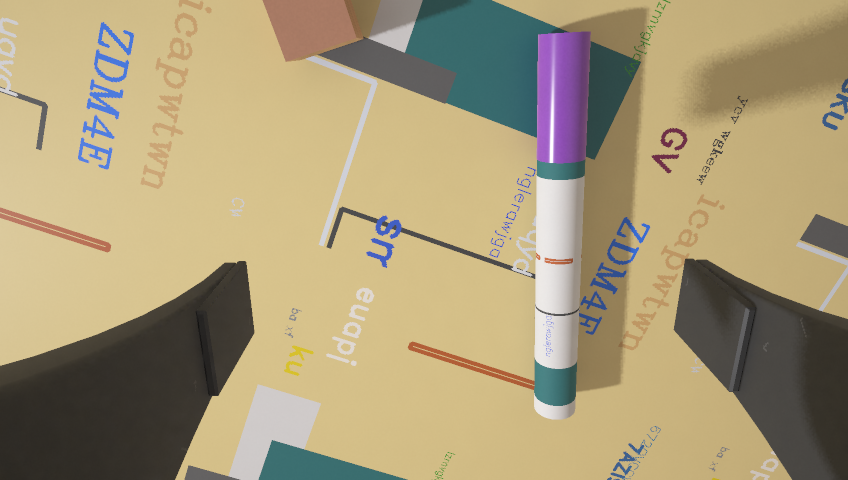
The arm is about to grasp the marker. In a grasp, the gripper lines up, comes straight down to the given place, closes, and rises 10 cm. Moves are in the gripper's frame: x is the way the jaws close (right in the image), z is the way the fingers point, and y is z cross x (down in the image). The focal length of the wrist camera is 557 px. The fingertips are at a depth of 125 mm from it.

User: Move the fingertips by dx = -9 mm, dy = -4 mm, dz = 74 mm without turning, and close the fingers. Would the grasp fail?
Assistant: Yes

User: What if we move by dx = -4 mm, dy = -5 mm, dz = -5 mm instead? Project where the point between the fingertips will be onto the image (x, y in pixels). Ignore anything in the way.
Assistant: [450, 285]

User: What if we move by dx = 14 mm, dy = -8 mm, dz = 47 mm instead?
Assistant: [499, 206]
